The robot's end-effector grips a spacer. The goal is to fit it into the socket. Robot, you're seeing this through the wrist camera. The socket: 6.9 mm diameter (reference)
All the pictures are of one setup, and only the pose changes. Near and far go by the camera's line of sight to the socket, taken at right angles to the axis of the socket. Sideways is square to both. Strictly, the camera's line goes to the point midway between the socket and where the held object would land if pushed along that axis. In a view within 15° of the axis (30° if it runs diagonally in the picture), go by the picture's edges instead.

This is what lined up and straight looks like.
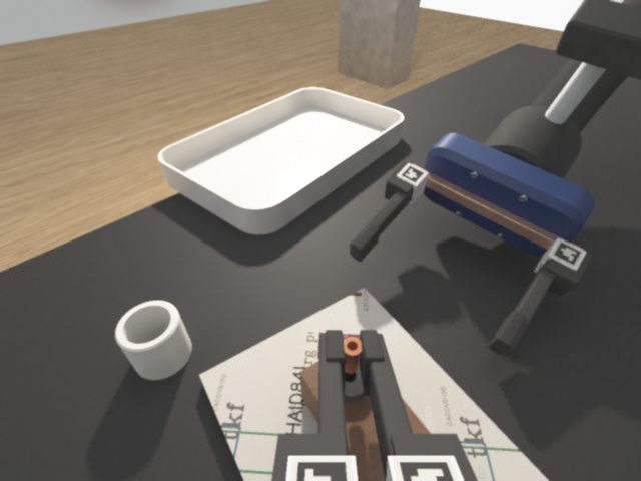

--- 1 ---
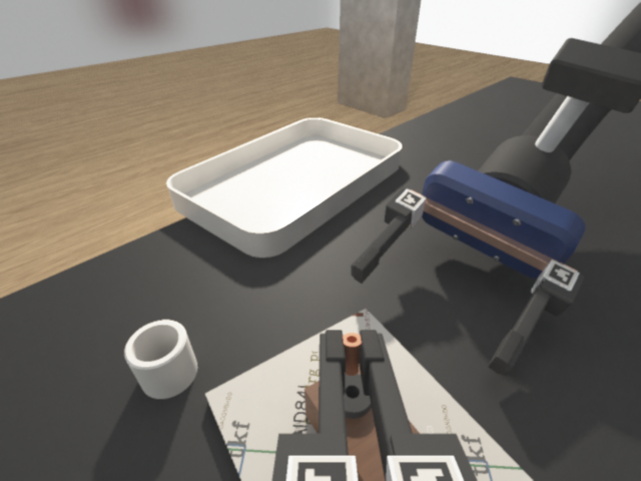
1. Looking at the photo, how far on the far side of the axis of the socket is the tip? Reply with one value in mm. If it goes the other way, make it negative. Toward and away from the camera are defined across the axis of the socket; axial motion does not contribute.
-1.5
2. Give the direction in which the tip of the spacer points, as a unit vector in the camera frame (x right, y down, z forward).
[0.02, 0.91, 0.42]

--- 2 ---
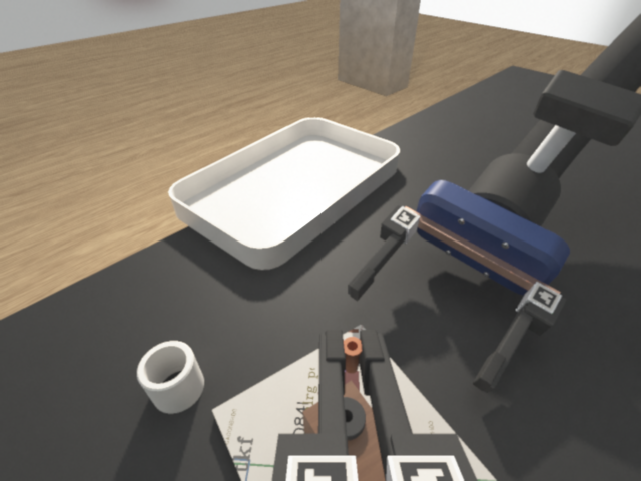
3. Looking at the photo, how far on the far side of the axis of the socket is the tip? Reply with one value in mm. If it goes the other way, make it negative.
2.9
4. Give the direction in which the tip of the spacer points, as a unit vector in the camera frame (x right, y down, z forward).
[0.03, 0.74, 0.67]

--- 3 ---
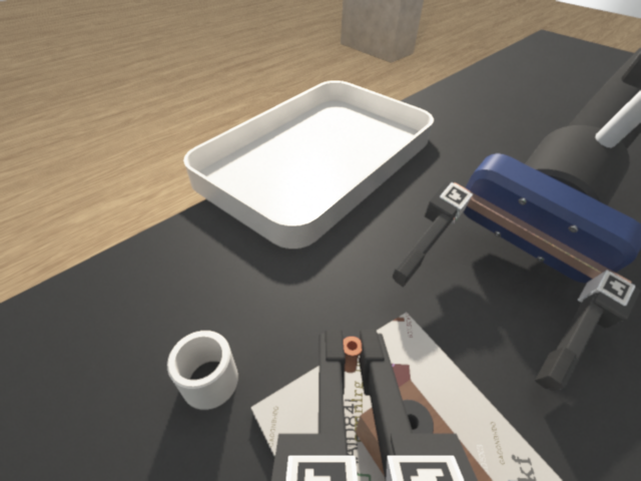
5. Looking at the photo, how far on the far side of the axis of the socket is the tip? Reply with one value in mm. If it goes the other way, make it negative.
1.0
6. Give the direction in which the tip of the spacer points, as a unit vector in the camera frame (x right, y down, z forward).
[0.00, 0.74, 0.67]

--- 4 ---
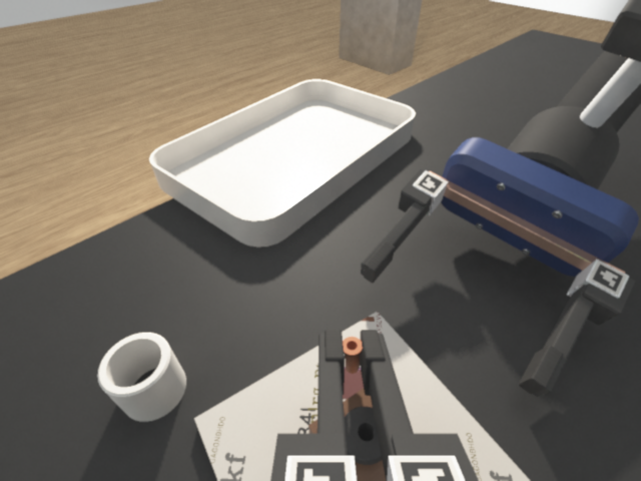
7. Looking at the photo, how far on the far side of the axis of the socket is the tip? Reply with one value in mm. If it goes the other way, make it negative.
25.0
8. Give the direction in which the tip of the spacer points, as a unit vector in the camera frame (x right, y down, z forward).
[0.07, 0.75, 0.66]

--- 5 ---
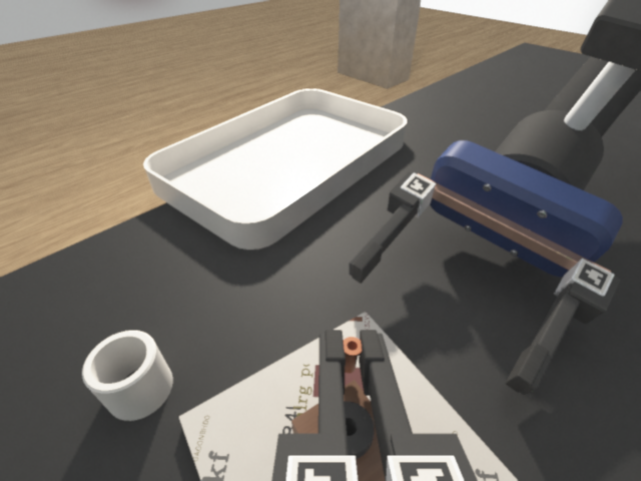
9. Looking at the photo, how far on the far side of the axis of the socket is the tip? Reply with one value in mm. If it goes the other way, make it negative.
25.5
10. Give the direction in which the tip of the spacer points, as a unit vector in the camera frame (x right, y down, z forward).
[-0.04, 0.74, 0.67]

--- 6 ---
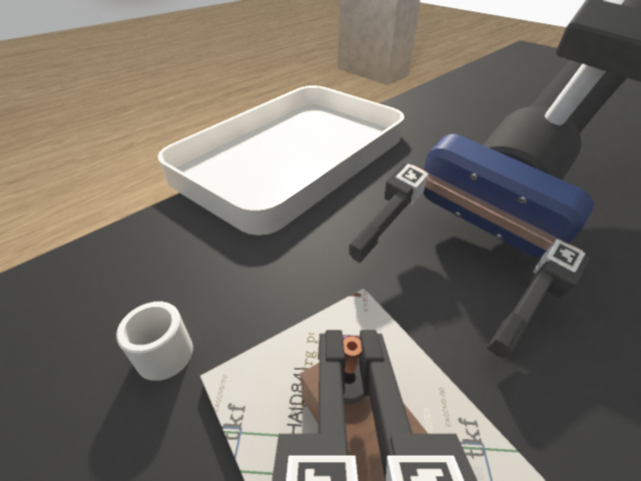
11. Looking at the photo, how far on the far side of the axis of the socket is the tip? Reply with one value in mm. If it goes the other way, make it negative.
0.1
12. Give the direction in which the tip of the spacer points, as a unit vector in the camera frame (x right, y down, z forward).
[0.00, 0.73, 0.68]

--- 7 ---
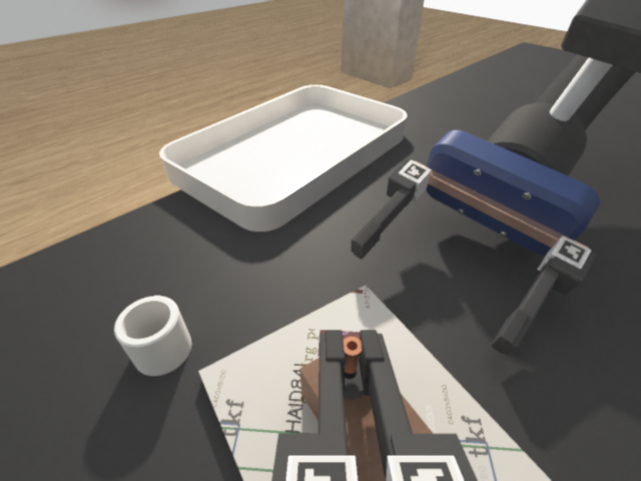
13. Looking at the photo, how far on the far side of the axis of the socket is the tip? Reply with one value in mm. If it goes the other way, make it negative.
0.1
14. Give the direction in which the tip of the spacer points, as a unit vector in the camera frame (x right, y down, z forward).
[0.00, 0.74, 0.67]
